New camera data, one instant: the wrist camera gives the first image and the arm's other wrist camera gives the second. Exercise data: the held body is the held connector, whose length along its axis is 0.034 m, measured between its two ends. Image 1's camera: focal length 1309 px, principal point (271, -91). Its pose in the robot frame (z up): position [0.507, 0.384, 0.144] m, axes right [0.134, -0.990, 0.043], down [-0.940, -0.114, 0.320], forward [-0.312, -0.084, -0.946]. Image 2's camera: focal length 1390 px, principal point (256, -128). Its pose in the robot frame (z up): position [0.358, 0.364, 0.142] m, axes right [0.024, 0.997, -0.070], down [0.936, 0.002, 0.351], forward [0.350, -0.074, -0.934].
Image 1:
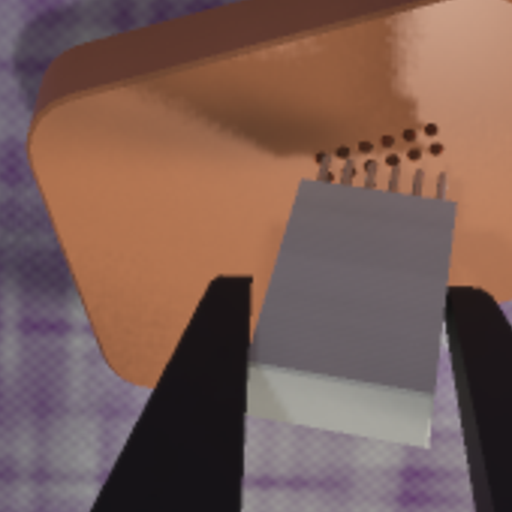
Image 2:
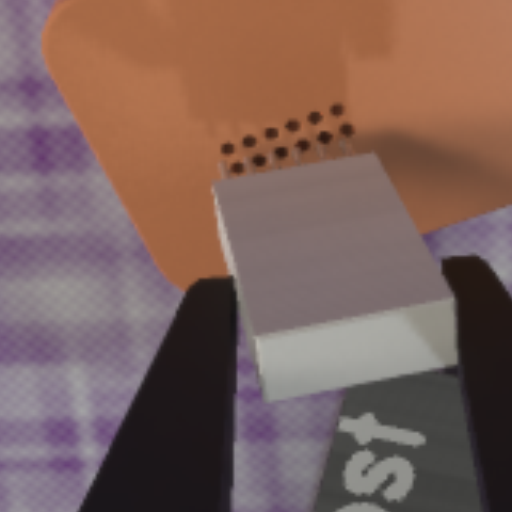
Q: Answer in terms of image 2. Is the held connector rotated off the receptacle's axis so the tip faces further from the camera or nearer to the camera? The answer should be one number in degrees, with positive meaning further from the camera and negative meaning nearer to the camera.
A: 8
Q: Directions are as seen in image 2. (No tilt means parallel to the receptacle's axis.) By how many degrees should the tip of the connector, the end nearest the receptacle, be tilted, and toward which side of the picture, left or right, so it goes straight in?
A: 12° to the right
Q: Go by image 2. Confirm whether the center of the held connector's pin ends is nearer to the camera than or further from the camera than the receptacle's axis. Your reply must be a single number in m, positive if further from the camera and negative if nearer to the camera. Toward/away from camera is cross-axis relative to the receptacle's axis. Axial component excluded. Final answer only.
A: 0.000
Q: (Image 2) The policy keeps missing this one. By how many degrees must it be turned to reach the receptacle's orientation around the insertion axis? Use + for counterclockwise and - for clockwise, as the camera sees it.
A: 18°
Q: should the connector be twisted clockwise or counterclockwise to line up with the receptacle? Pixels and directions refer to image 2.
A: counterclockwise
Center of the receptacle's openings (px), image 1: (378, 154)
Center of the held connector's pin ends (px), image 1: (383, 177)
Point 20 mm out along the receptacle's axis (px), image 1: (403, 255)
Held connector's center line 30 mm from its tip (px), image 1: (343, 373)
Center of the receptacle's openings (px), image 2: (287, 140)
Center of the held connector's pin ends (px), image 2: (285, 165)
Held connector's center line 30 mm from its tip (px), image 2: (349, 324)
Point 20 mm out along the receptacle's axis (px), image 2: (277, 254)
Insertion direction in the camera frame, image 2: [0.07, -0.35, 0.93]
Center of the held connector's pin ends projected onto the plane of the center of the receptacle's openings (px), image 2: (287, 139)
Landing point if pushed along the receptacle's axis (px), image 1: (378, 154)
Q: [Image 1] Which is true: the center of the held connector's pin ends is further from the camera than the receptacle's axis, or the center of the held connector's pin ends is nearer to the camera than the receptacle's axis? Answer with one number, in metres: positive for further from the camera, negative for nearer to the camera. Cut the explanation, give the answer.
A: 0.000
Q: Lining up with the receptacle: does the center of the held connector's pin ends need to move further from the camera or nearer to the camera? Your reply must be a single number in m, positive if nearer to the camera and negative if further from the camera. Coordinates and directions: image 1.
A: 0.000
